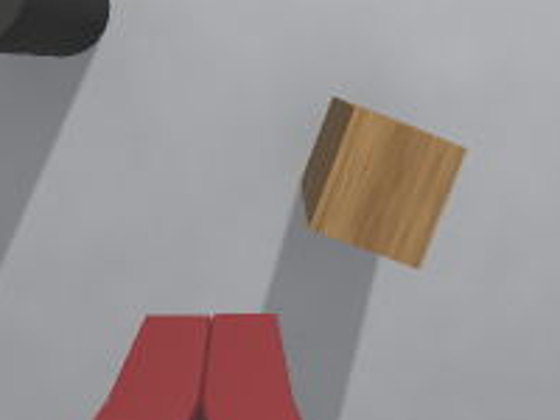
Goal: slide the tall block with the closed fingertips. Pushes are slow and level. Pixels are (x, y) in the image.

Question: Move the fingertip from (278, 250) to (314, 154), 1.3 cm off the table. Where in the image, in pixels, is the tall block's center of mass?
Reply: (369, 168)

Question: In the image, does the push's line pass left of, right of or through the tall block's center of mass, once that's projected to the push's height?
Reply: Left of it

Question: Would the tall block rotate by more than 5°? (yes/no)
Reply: yes
